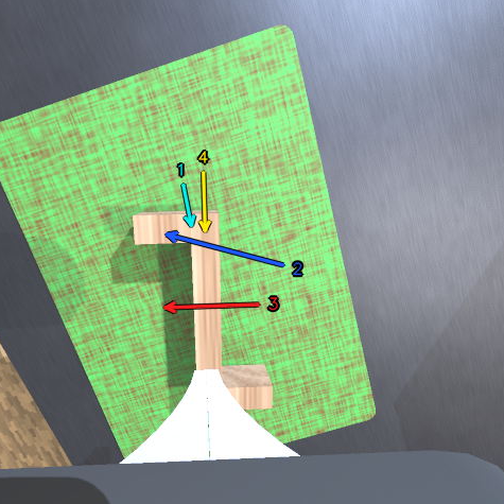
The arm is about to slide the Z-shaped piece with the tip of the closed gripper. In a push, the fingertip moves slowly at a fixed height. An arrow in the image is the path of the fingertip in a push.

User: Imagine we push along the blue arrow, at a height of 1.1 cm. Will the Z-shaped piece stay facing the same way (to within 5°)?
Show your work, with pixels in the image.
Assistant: The push goes from (282, 265) to (167, 234).
In the image, it goes mostly left.
The center of mass is at (207, 311).
The push's line passes above the center of mass.
Pushing left, above the center of mass, turns it counterclockwise.
Answer: No.
